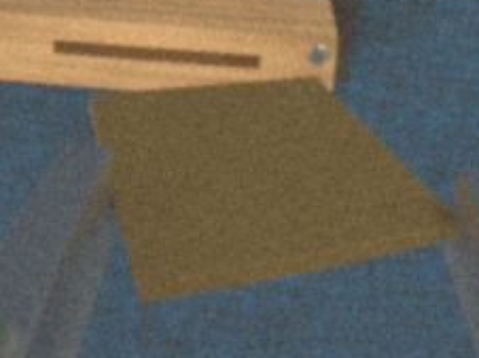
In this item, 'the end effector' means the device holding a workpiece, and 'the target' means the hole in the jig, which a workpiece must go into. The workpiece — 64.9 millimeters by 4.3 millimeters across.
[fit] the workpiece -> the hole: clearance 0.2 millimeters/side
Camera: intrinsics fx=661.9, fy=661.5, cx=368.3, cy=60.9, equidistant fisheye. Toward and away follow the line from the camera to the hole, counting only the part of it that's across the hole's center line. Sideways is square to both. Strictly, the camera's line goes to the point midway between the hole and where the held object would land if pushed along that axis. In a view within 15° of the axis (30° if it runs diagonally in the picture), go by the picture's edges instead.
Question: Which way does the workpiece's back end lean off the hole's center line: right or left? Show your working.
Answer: Leading end at [207, 91]
50 mm back along its center line: [269, 191]
If it were straight, that would be at [182, 189]
The difference has a component of 83.0 px right
At about 4.77 px/mm, that's 83.0 / 4.77 = 17.4 mm
Its back end leans asin(17.4 / 50) = 20° that way, so its leading end points left
Answer: Right
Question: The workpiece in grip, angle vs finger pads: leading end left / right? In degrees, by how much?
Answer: 21 degrees left
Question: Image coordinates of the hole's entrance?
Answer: [153, 54]
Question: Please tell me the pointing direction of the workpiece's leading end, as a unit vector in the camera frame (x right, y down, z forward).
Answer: [-0.46, -0.38, 0.80]
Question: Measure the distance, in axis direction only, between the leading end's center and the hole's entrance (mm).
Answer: 21.3
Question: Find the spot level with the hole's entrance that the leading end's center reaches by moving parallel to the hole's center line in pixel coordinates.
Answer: [214, 63]
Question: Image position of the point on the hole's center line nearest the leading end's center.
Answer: [139, 82]
